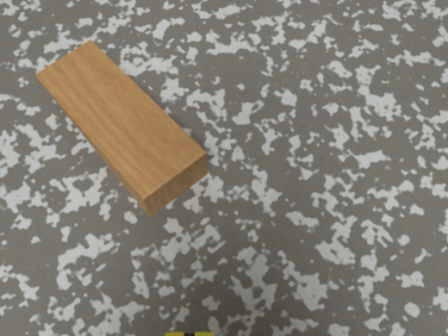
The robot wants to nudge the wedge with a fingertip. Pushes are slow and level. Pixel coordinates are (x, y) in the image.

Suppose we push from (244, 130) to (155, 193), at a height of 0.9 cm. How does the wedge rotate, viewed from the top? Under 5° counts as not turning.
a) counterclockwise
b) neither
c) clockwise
c
